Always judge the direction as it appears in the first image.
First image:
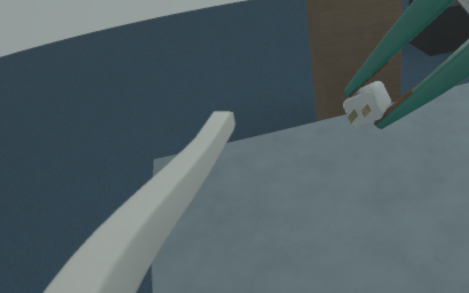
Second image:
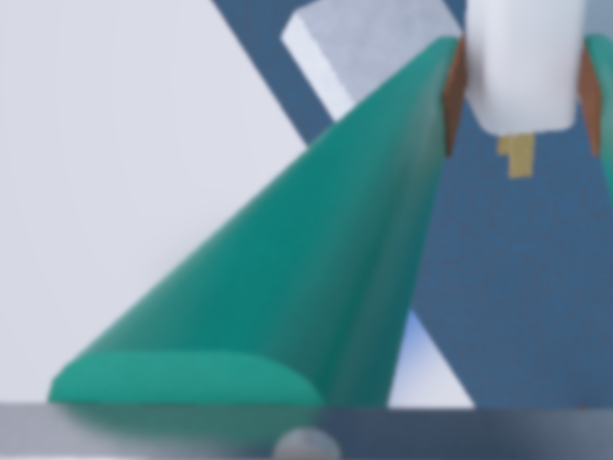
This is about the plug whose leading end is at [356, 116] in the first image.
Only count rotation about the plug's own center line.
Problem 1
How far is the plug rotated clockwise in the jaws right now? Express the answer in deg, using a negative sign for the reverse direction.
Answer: 17
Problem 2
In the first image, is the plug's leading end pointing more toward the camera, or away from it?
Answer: Toward
